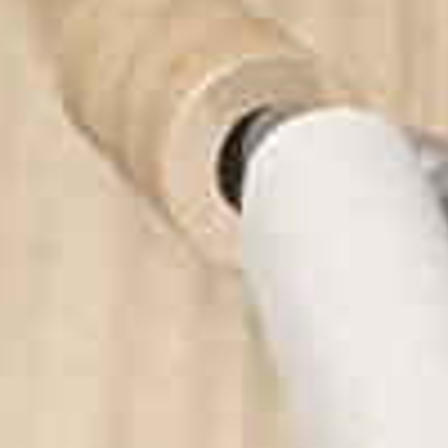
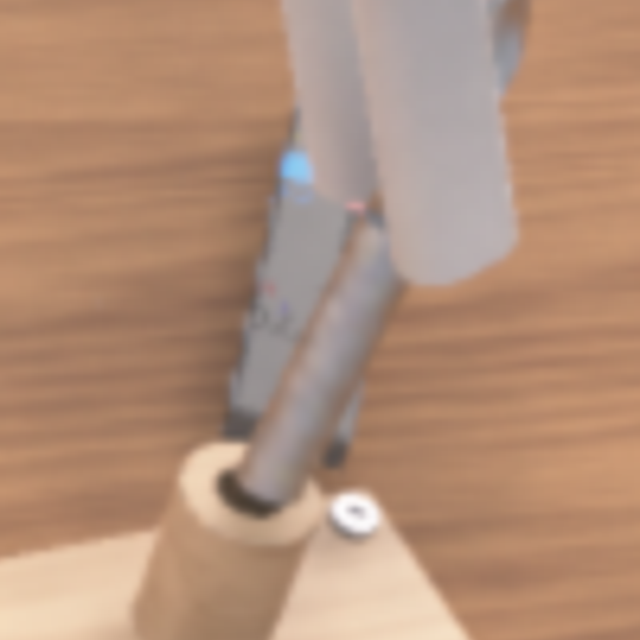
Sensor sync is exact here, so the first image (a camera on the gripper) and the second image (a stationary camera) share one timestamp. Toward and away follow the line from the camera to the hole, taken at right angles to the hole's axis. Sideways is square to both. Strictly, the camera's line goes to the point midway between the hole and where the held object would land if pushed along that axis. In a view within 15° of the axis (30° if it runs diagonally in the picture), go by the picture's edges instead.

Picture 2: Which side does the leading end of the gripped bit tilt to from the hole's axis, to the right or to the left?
left

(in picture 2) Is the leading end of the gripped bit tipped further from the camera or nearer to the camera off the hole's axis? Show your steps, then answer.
Leading end at [265, 490]
50 mm back along its center line: [445, 127]
If it were straight, that would be at [384, 178]
The difference has a component of 85.7 px further from the camera
At about 5.6 px/mm, that's 85.7 / 5.6 = 15.3 mm
Its back end leans asin(15.3 / 50) = 18° that way, so its leading end points nearer to the camera
=> nearer
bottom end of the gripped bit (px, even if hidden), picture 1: [296, 158]
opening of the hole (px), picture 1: [272, 164]
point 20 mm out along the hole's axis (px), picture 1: [403, 276]
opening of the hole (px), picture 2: [251, 491]
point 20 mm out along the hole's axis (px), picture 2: [297, 370]
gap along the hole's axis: 1.2 mm
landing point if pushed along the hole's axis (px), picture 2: [263, 497]
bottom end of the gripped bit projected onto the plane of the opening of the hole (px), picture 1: [289, 152]
